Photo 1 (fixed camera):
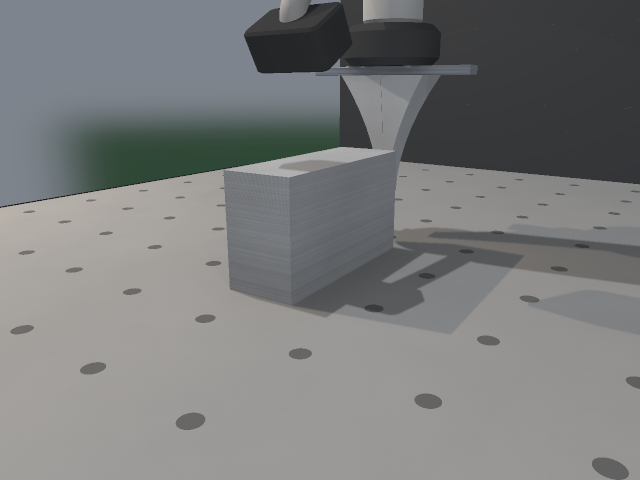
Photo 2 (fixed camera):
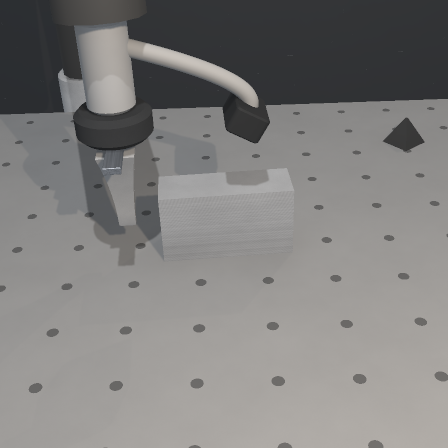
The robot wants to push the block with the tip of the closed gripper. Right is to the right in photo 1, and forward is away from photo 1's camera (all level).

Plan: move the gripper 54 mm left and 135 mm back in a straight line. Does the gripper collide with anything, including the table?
Yes.
